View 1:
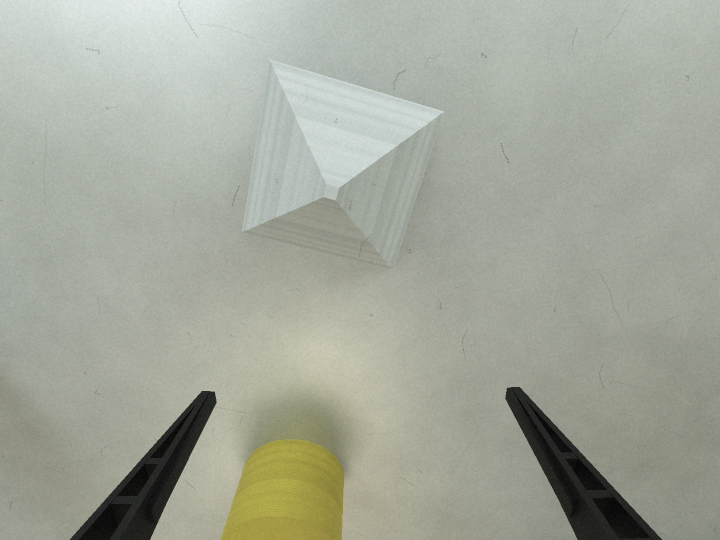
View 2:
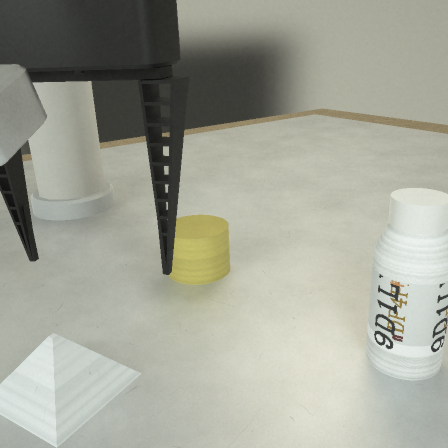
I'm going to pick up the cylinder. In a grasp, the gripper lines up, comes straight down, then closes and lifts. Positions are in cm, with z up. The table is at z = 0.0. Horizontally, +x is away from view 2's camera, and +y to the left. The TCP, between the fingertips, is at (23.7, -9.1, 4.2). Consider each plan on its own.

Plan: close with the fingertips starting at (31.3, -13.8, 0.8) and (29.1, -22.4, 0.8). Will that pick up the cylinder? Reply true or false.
false

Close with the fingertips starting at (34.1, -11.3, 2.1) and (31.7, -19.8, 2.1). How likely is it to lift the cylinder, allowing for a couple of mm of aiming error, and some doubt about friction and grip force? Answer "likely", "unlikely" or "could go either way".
unlikely

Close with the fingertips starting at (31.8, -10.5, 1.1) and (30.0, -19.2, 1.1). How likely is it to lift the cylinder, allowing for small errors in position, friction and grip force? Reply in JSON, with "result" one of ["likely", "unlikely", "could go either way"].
{"result": "likely"}

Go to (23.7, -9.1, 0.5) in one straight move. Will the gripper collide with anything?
No.

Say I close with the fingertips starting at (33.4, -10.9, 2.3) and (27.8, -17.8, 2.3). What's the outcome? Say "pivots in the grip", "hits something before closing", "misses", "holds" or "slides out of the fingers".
holds

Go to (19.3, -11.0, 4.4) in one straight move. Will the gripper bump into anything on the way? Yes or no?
No
